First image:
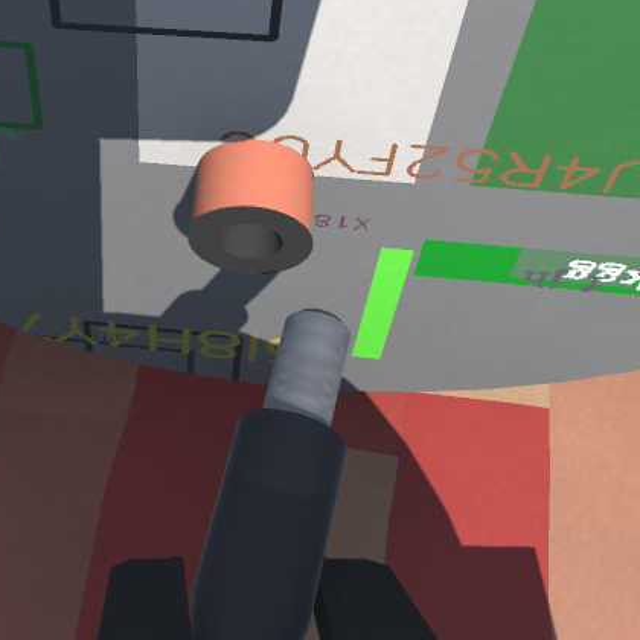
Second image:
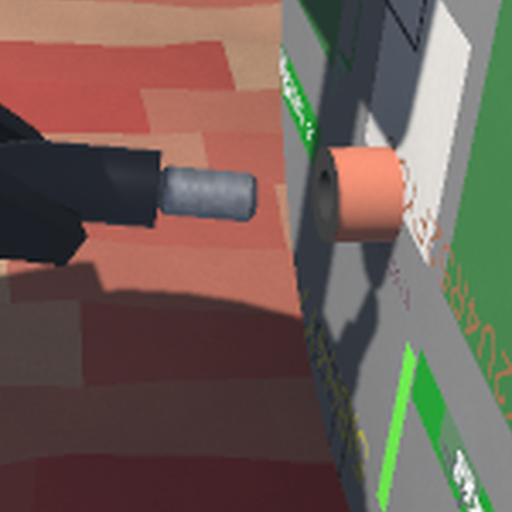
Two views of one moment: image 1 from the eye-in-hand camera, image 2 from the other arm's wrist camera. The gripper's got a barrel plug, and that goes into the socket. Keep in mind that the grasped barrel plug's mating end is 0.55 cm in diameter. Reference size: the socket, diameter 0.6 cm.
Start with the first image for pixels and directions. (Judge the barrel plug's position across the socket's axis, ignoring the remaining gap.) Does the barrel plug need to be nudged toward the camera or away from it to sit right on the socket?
Away from it

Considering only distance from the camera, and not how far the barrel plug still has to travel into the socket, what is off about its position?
It is too close to the camera

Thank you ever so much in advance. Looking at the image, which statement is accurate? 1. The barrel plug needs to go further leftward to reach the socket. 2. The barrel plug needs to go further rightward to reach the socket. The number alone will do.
1

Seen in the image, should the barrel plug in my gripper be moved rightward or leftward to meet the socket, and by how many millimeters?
Leftward, 6.4 mm

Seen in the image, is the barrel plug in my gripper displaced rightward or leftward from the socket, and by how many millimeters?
Rightward, 6.4 mm

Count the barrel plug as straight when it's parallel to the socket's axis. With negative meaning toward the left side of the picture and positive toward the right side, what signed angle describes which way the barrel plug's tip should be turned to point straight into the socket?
-10°

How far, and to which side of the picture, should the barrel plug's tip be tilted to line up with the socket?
10° to the left
